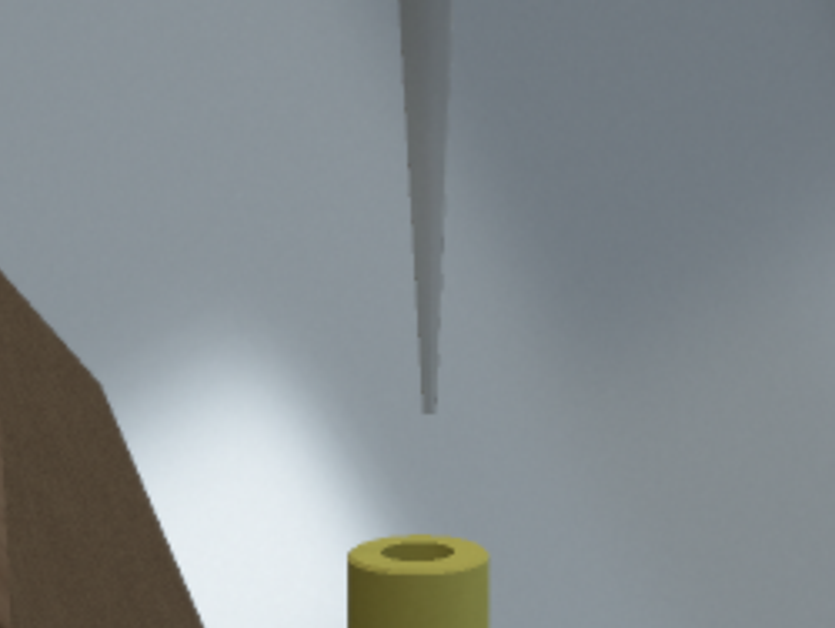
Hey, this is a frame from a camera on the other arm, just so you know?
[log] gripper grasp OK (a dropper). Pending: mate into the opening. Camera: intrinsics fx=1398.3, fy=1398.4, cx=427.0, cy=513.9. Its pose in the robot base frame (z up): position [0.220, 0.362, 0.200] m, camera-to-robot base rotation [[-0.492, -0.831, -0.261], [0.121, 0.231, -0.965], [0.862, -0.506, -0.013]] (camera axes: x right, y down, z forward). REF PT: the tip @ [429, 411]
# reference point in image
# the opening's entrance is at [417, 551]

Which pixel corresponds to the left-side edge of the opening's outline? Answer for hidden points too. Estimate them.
[381, 552]
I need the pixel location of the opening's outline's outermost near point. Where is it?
[417, 561]
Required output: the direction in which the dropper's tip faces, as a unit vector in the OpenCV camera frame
[0.01, 0.97, 0.23]
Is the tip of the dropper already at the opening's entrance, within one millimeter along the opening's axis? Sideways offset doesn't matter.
no
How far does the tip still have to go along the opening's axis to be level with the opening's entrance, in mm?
13.1 mm
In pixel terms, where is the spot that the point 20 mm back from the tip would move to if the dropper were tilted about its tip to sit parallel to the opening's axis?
[428, 200]
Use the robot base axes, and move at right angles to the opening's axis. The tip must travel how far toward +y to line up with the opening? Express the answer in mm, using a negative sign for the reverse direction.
3.2
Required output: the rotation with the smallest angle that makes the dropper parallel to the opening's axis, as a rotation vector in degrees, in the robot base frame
[0, 0, 0]
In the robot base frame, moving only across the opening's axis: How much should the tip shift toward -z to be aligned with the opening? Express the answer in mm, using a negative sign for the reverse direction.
1.4
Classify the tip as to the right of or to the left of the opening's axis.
right
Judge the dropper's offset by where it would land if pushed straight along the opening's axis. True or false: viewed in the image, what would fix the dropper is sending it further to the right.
False
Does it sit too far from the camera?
Yes.
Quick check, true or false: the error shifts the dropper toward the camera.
False
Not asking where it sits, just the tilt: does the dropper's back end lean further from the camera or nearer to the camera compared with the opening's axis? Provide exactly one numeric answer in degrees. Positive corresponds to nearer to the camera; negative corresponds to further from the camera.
0
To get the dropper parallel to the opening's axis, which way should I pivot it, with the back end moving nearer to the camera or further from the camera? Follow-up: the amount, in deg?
0 degrees
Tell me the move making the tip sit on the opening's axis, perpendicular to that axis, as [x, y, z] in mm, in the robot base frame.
[0.8, 3.2, -1.4]
